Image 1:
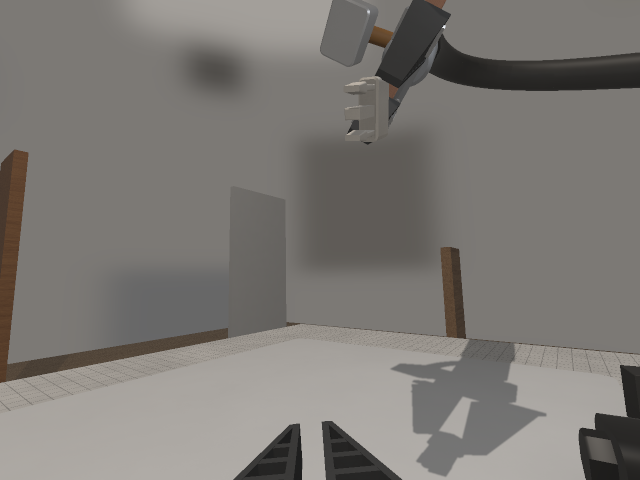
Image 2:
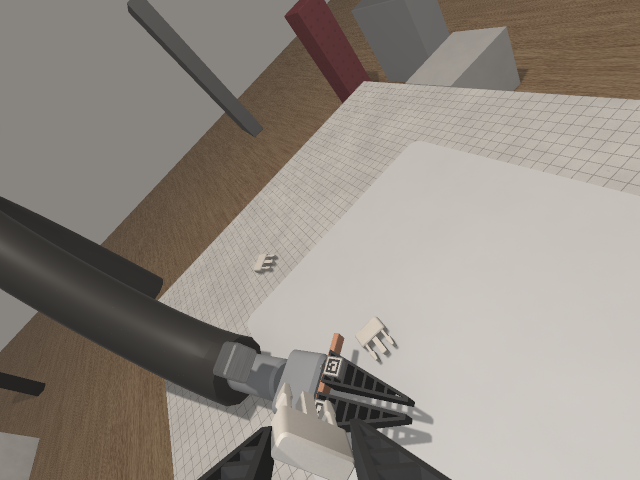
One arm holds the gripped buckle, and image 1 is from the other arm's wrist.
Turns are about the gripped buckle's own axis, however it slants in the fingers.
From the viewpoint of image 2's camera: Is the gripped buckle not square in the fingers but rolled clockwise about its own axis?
yes
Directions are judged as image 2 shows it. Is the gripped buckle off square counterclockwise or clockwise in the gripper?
clockwise
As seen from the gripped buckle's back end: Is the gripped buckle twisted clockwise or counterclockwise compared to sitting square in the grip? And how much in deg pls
32 deg clockwise
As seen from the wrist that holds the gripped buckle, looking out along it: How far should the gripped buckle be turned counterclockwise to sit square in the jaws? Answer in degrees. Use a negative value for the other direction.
32
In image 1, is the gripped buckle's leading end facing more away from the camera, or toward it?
toward
